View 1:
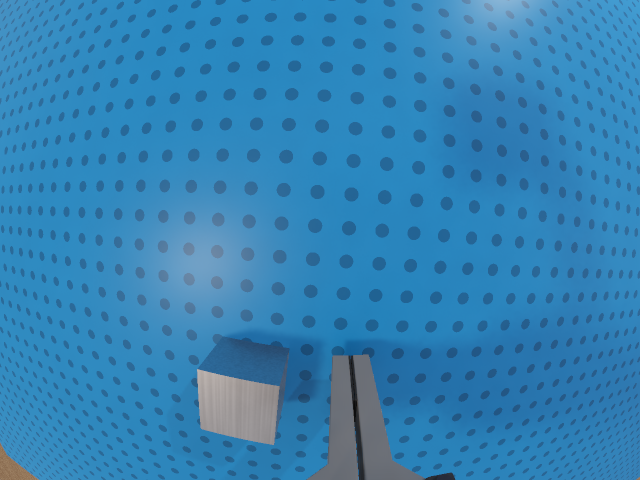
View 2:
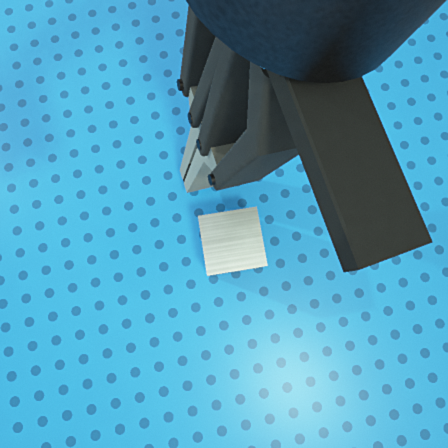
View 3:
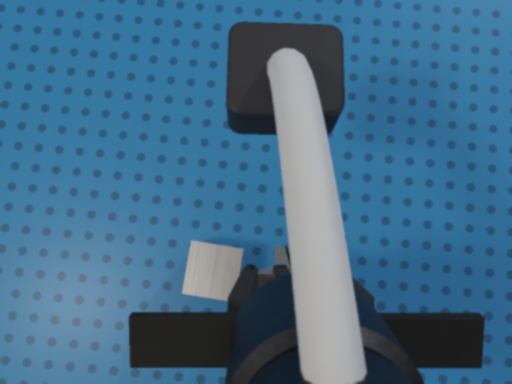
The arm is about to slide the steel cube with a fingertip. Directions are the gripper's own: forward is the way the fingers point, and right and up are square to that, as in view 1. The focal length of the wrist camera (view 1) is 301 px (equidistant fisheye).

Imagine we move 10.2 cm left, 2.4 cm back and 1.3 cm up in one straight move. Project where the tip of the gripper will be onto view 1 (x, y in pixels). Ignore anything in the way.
(93, 368)

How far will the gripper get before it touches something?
About 1.9 cm
